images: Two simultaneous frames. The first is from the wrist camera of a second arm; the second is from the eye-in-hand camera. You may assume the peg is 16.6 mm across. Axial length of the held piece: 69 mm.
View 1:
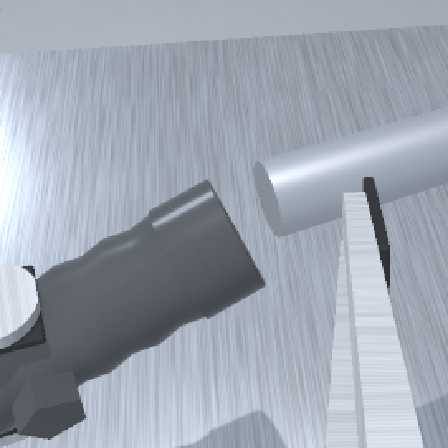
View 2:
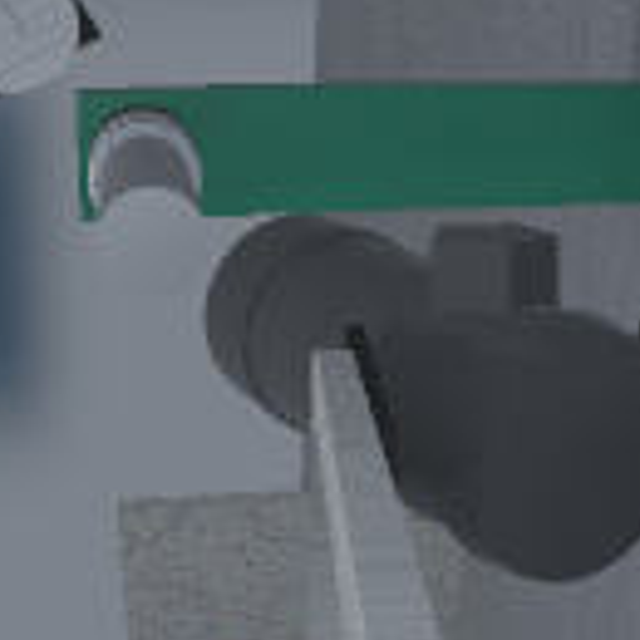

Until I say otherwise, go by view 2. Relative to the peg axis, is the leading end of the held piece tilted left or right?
Left
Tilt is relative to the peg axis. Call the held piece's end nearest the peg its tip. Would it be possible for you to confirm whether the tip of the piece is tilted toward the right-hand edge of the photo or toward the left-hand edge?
It is tilted toward the left-hand edge.
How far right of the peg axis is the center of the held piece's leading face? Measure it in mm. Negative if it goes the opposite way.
16.8
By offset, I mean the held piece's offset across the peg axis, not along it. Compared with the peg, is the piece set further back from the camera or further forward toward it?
Further back
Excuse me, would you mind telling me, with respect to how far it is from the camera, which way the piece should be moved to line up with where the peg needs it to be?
Nearer the camera
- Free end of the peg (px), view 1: (267, 199)
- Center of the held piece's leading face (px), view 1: (237, 231)
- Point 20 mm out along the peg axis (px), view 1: (172, 228)
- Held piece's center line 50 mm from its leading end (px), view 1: (38, 343)
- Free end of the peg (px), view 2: (152, 242)
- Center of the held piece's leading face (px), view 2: (296, 310)
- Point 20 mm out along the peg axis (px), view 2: (156, 278)
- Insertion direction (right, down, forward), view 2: [-0.12, -0.26, 0.96]
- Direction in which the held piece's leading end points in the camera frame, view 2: [-0.39, -0.18, 0.90]
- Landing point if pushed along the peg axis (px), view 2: (291, 302)
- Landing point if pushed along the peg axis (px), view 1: (254, 226)
